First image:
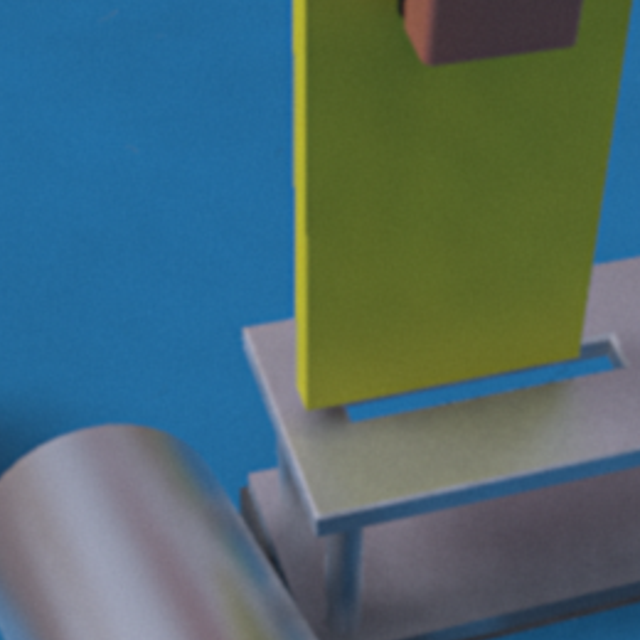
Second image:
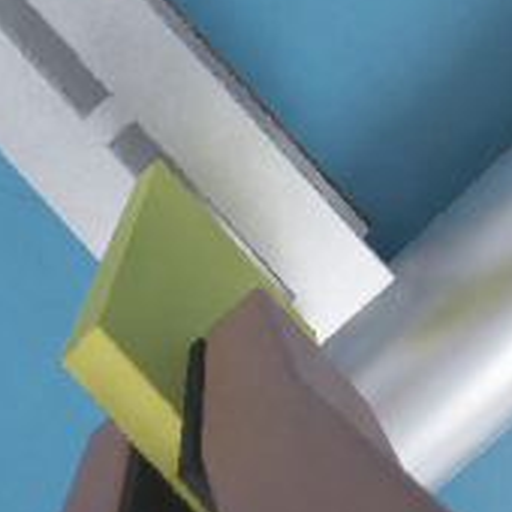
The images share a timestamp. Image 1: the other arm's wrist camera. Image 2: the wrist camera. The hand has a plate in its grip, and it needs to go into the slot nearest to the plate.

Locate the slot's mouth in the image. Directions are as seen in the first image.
(485, 376)
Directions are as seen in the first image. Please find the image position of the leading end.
(440, 372)
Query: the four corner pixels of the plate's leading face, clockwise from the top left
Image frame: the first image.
(296, 387), (566, 335), (578, 358), (306, 412)
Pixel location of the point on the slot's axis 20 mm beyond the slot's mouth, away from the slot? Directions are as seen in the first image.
(496, 266)
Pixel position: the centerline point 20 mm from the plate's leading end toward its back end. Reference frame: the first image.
(448, 260)
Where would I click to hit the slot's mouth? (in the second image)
(200, 220)
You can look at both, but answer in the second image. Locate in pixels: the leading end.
(226, 254)
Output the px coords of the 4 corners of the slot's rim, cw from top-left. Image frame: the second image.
(108, 143), (133, 121), (291, 297), (266, 319)
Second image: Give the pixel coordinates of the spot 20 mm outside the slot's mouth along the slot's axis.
(196, 255)
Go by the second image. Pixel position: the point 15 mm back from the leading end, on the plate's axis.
(226, 283)
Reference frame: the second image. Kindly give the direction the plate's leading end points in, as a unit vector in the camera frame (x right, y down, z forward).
[0.02, -0.02, 1.00]
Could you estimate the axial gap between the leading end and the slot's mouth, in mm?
2
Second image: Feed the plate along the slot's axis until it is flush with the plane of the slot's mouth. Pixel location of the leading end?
(226, 249)
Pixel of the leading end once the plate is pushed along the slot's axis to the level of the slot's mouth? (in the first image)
(439, 385)
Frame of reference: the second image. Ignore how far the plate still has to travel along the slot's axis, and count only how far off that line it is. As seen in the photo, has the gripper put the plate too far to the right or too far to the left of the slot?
It has put it too far to the right.
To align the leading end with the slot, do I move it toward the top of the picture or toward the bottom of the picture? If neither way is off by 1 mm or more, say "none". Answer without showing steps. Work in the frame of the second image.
Up
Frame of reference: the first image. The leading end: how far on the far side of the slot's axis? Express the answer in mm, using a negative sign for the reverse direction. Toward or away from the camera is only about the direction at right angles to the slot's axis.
-2
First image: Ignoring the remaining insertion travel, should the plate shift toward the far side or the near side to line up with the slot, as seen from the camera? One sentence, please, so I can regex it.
It should shift toward the far side.
